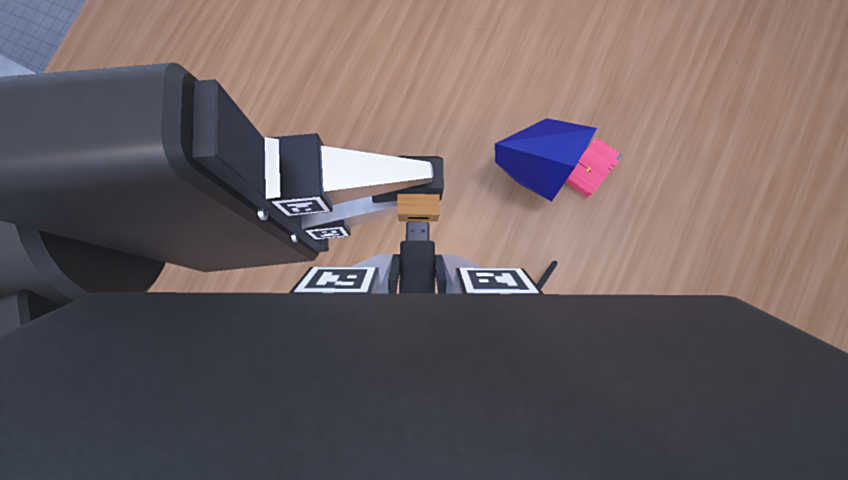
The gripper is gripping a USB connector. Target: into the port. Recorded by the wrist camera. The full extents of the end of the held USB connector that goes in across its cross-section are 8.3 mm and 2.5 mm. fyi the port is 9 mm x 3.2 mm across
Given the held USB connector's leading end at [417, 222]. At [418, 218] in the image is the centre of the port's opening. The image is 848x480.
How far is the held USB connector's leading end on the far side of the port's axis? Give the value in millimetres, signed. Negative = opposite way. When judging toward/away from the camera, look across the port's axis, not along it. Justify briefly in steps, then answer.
Leading end at [417, 222], port at [418, 218]
Gap along the axis ≈ 5.5 mm
Pushed straight in, it lands at [417, 207]
Its miss has a component of 10.5 px toward the camera
Scale that way ≈ 0.79 px/mm
Offset = 10.5 / 0.79 = 13.3 mm
So: -13.3

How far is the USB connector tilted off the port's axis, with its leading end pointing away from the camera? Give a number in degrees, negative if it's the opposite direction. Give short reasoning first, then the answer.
If it were straight, the USB connector would be seen about 74° from end-on
It's seen about 74° from end-on
Its tail end leans 74 - 74 = 0°
So: 0

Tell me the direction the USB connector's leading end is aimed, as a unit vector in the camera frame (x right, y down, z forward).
[0.00, -0.97, 0.23]

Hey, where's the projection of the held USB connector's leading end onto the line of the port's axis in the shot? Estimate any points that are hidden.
[418, 231]

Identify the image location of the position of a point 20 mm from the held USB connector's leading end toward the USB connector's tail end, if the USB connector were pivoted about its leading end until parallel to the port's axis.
[417, 279]
